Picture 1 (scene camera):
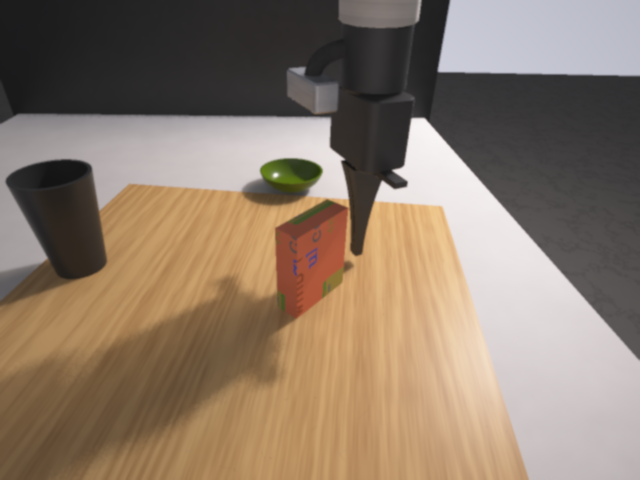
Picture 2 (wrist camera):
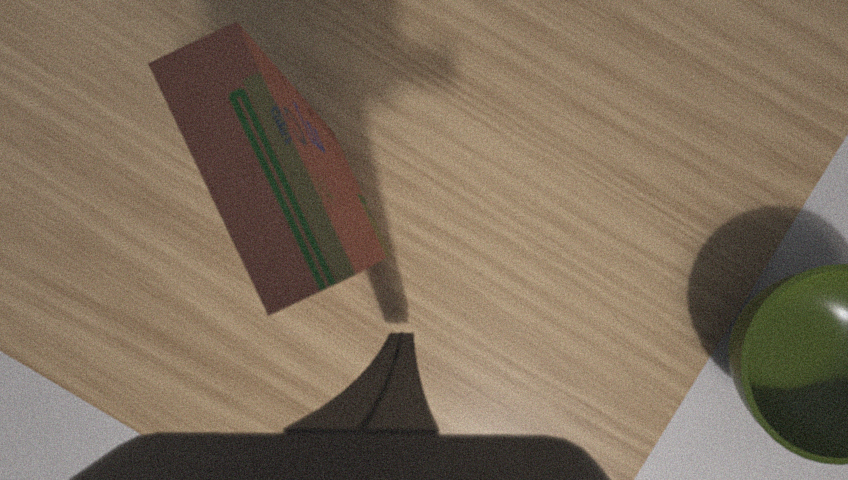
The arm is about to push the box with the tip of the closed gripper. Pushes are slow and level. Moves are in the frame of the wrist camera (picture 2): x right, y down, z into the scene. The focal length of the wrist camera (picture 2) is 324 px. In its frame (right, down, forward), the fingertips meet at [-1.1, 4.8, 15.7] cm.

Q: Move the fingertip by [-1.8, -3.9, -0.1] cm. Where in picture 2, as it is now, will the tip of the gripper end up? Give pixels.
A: [363, 260]

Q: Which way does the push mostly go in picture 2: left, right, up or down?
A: up

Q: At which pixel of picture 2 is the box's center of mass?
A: [312, 192]

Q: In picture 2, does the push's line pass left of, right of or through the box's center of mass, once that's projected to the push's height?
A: Through it

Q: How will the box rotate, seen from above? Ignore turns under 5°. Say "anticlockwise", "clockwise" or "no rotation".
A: no rotation
